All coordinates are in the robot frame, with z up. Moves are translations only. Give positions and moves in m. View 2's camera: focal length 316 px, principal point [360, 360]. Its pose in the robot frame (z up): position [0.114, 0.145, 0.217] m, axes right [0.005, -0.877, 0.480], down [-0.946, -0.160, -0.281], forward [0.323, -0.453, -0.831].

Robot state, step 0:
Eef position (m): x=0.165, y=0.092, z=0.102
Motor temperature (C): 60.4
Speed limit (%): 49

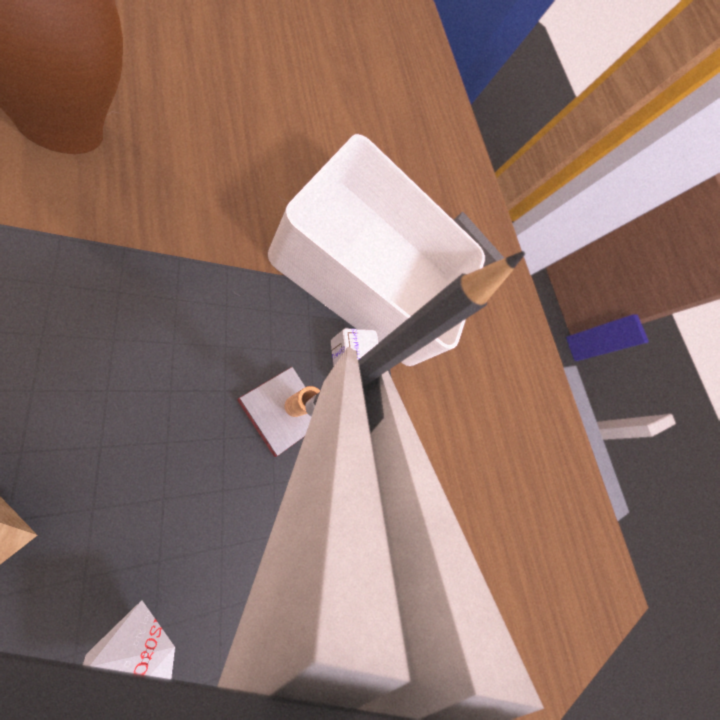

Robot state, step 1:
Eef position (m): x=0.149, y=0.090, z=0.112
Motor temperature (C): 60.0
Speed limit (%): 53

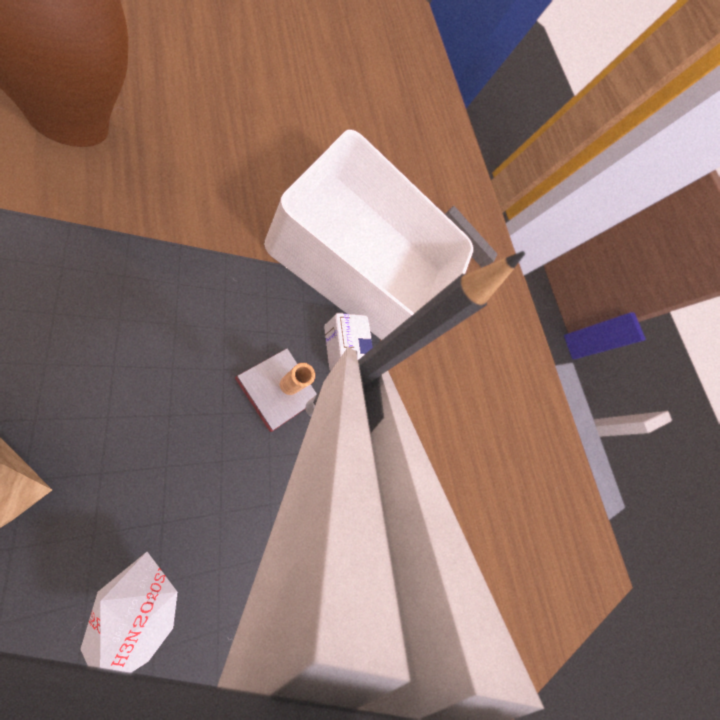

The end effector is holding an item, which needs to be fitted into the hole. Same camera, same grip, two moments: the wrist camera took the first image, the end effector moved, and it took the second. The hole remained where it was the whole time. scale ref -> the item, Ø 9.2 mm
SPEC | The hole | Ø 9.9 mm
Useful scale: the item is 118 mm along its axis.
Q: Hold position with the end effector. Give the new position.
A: x=0.149, y=0.090, z=0.112
